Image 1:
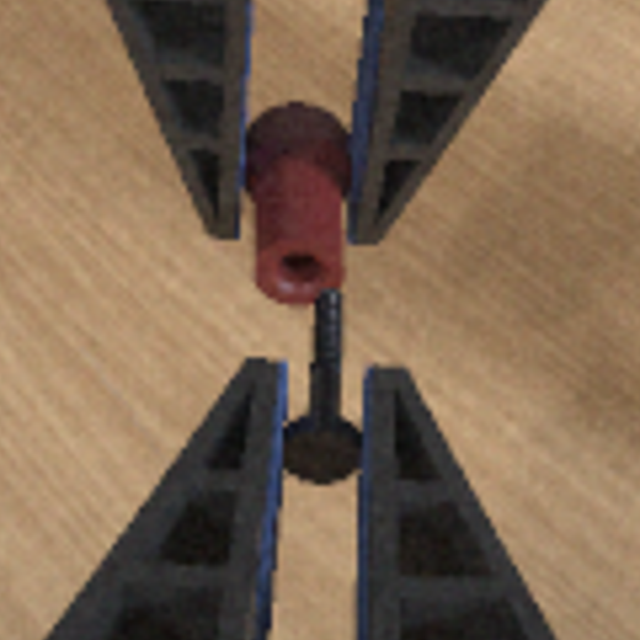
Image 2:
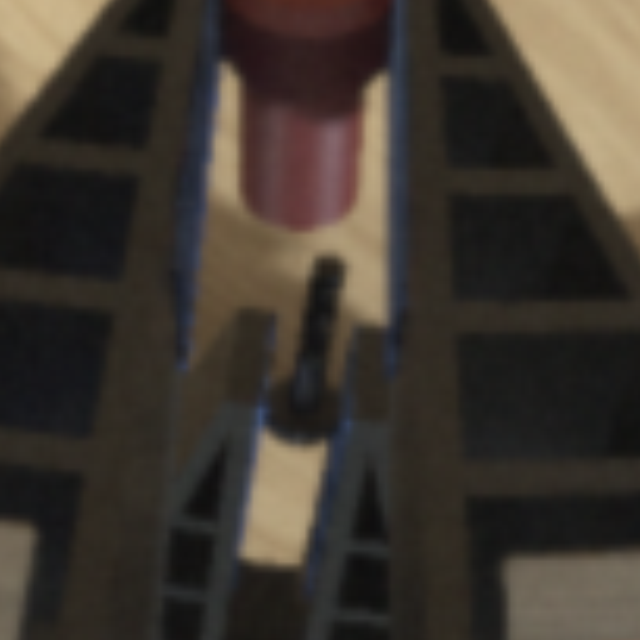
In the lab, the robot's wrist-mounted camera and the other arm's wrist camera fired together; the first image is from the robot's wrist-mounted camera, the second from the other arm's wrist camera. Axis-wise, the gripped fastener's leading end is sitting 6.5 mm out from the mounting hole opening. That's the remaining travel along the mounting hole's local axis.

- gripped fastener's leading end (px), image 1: (330, 298)
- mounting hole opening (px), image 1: (299, 273)
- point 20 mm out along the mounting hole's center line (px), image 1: (302, 415)
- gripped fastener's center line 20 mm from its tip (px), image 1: (322, 441)
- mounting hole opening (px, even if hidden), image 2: (298, 188)
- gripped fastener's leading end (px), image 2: (329, 264)
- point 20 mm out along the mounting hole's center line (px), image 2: (291, 331)
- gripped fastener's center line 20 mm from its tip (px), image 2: (303, 405)
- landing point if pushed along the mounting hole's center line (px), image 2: (333, 214)
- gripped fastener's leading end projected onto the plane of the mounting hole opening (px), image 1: (328, 255)

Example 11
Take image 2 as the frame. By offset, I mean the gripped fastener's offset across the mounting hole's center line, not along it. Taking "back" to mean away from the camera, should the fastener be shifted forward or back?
back

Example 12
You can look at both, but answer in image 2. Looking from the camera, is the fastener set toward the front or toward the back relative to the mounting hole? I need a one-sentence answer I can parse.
It is set toward the front.

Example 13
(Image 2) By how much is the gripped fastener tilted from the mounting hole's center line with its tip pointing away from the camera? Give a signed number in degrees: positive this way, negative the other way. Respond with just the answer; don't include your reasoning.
3

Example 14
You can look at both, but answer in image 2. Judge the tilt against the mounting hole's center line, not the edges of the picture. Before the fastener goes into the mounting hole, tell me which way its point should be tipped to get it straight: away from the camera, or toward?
Toward

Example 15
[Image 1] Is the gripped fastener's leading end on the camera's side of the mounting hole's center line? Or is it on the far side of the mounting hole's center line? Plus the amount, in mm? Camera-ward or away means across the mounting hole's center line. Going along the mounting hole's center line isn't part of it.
camera's side, 2.5 mm
